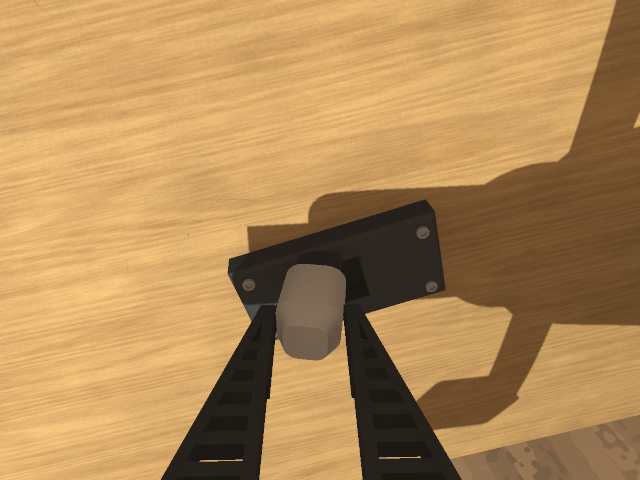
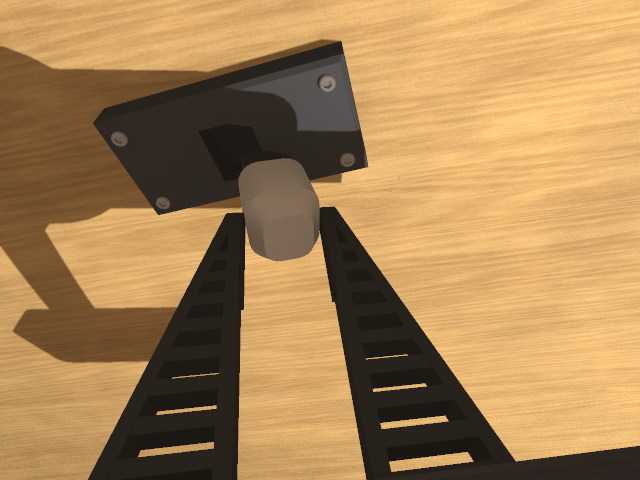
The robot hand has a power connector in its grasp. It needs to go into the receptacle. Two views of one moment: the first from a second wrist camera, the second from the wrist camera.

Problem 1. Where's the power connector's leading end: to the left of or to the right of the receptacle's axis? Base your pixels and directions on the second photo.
right
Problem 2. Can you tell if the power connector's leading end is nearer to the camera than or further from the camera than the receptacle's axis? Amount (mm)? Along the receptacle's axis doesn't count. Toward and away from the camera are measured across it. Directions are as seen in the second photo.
further, 5 mm
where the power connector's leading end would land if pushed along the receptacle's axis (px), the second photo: (268, 172)
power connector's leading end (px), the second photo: (267, 177)
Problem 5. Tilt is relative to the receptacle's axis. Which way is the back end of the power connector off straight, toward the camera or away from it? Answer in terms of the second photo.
Toward the camera, by 8°.
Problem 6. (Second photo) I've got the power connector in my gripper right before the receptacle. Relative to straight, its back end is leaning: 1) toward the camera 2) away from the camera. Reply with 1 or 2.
1
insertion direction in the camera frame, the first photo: [-0.12, -0.52, 0.85]
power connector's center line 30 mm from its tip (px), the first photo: (305, 342)
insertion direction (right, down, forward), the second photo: [-0.02, -0.69, 0.72]
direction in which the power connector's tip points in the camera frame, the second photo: [-0.27, -0.61, 0.75]
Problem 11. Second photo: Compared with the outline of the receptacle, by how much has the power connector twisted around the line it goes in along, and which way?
Clockwise, 16°.
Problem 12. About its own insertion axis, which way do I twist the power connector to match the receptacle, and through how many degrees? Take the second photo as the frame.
Counterclockwise, through 16 degrees.
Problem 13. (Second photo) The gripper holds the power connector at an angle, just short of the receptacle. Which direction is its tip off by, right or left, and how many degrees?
Left, 13 degrees
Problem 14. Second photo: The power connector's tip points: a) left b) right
a
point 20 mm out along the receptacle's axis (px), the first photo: (355, 321)
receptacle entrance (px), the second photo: (235, 151)
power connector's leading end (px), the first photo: (319, 271)
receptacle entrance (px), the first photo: (344, 282)
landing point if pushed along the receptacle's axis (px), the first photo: (318, 267)
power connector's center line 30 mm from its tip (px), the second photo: (288, 237)
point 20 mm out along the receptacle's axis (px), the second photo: (225, 194)
